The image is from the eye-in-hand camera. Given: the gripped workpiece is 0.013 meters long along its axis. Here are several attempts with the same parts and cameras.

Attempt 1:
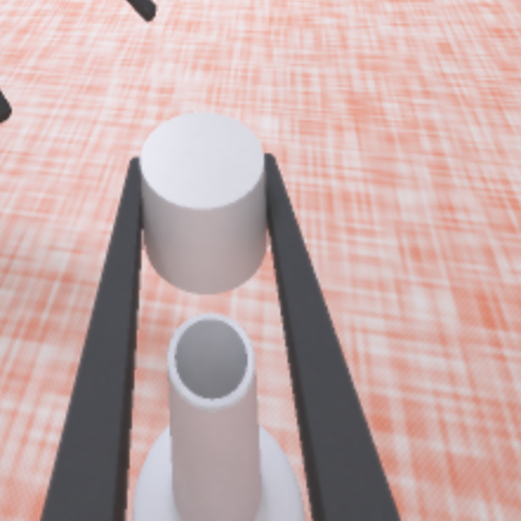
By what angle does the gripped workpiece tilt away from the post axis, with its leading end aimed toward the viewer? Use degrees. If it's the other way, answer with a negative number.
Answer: 0
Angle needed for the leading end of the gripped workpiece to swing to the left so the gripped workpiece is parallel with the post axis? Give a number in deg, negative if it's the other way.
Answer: 0
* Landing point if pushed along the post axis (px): (211, 356)

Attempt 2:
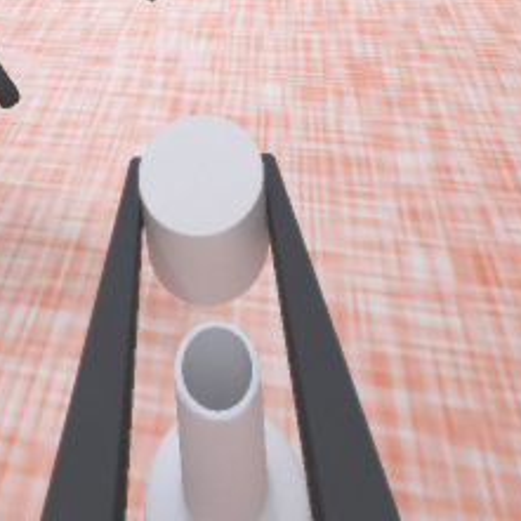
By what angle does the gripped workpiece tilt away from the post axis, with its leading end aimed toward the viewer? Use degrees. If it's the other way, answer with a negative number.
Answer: -6
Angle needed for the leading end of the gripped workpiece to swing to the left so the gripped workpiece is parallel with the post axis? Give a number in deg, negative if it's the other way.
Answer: 2
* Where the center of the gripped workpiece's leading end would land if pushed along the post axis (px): (217, 367)

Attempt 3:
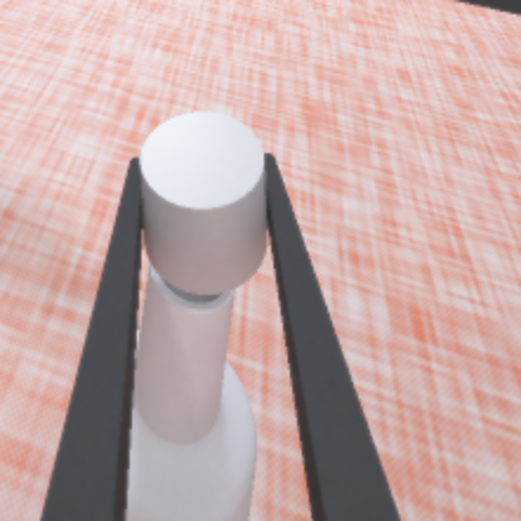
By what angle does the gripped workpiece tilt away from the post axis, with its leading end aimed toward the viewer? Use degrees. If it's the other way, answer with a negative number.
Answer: -3
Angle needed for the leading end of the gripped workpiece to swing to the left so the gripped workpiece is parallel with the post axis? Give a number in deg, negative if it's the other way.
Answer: 10
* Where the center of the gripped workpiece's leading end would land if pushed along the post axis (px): (200, 274)

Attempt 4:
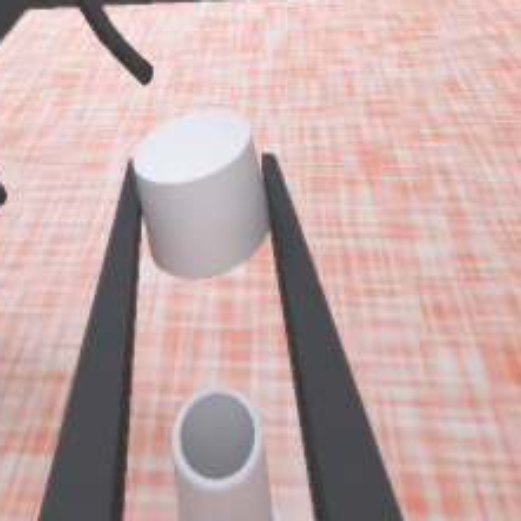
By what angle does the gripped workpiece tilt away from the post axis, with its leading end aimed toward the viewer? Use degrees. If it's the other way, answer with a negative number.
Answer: 7
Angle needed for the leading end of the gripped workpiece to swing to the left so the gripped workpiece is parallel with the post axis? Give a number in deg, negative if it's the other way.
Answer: 6
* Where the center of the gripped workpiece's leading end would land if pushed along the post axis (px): (233, 427)

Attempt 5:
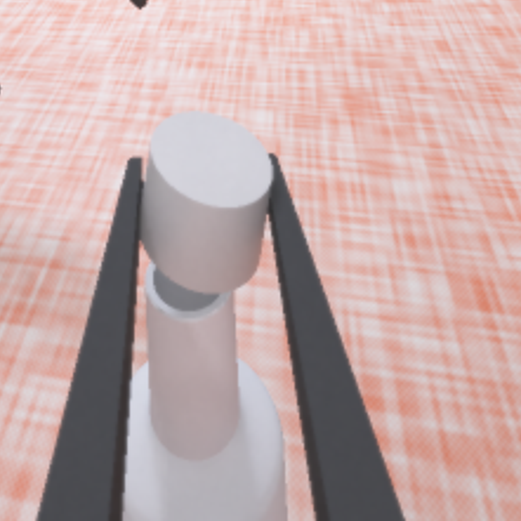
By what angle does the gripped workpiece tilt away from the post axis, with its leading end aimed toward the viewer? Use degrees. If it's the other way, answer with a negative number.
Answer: -1
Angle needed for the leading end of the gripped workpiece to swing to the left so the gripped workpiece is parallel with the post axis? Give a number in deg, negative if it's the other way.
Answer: -11
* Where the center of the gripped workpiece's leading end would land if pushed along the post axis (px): (200, 275)

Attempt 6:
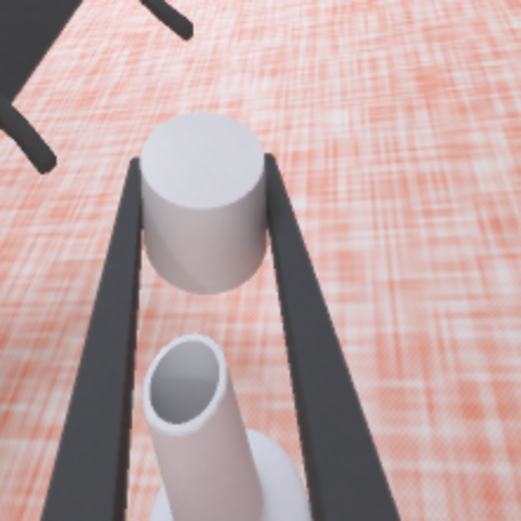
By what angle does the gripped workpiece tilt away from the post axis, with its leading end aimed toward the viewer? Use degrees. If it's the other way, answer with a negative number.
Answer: -5
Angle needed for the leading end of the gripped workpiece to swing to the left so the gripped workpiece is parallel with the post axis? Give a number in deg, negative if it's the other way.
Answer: -13
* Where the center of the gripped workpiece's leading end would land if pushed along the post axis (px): (241, 362)

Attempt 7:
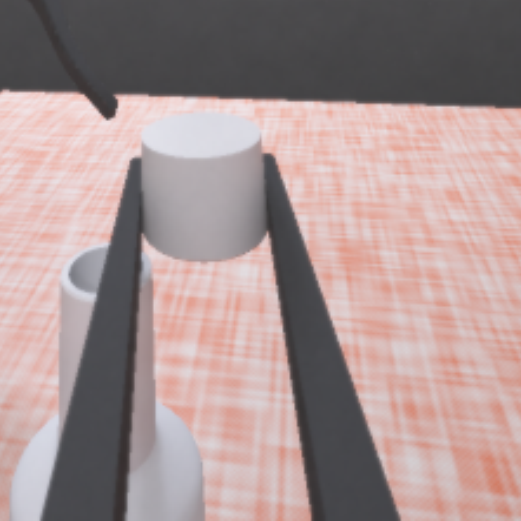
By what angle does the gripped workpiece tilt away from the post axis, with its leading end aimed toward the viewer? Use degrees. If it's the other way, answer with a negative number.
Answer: 2
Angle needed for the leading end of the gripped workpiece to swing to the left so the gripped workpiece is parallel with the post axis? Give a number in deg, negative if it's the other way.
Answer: 0
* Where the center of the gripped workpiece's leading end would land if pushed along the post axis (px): (206, 258)

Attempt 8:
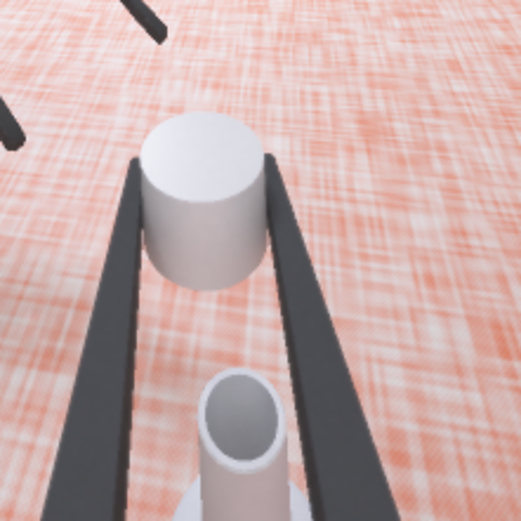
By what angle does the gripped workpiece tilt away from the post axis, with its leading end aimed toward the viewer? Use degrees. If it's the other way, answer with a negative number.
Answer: 2
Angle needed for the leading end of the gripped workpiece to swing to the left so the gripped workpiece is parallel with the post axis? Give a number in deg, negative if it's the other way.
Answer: 0
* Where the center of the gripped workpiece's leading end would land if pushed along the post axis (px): (213, 420)
